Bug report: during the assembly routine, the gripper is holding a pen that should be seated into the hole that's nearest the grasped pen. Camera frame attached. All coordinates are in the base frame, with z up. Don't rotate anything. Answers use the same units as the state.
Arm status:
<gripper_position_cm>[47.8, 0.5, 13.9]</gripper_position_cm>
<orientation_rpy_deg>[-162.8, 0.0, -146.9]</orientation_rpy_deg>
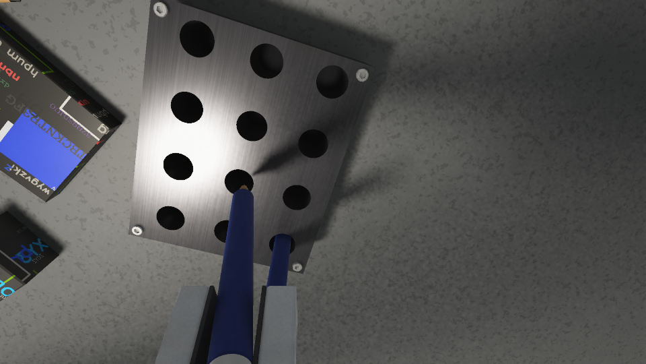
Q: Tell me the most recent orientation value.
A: [-162.8, 0.0, -146.9]
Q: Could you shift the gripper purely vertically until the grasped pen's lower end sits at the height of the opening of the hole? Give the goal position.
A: [47.8, 0.5, 13.1]
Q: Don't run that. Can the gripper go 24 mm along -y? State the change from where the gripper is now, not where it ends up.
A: [0.0, -2.4, 0.0]
